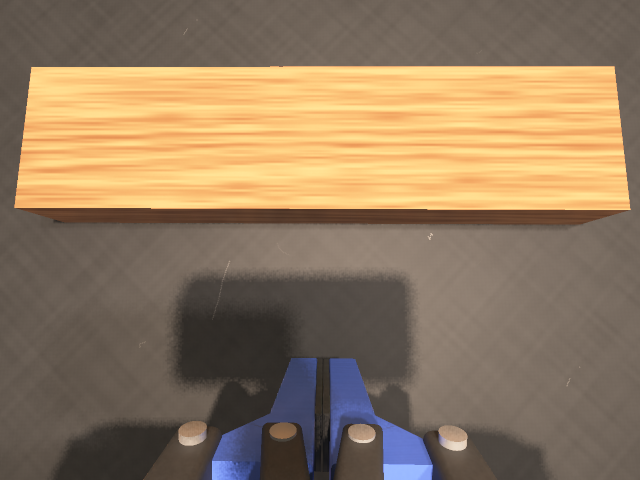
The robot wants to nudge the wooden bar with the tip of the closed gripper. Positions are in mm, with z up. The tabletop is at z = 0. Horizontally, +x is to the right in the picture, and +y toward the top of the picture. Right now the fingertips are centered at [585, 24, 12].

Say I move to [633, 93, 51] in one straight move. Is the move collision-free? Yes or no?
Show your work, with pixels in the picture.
Path of the gripper's tip: [322, 381] to [580, 38]
Height above the table: 12 mm to 51 mm
Nothing is in the way.
Answer: Yes
